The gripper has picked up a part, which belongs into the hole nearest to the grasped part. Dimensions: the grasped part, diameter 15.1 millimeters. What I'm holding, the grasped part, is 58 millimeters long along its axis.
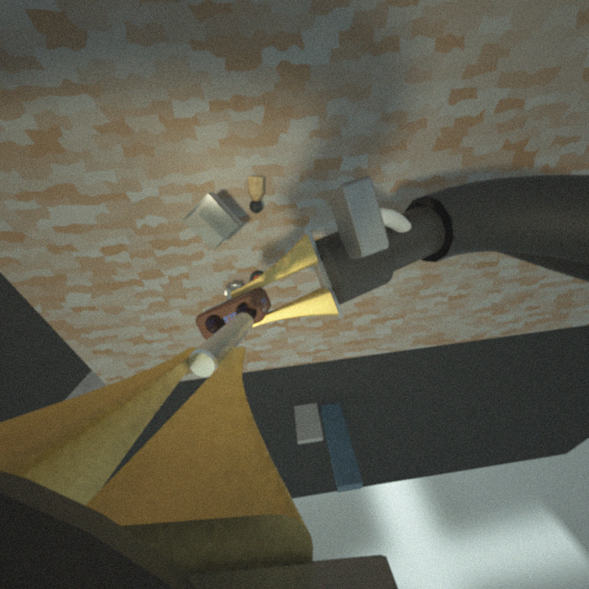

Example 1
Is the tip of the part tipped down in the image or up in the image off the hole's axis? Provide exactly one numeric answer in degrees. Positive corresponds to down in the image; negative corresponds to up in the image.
-3

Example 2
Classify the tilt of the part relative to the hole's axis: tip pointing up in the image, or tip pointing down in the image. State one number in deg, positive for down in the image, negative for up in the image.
-3

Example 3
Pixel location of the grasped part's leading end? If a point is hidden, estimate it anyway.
[244, 321]

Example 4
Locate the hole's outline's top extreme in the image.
[245, 301]

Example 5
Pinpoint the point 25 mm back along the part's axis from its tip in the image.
[230, 335]

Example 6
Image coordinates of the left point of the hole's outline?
[235, 311]

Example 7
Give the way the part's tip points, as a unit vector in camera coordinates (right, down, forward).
[0.11, -0.22, 0.97]

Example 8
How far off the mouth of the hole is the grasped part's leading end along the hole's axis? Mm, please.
Unclear from this far: roughly 15 to 35 mm. A closer look would help.

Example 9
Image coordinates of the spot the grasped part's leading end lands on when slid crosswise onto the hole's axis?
[236, 321]

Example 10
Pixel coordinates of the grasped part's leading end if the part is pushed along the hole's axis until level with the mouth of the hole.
[252, 311]

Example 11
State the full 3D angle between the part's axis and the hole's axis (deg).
6 degrees
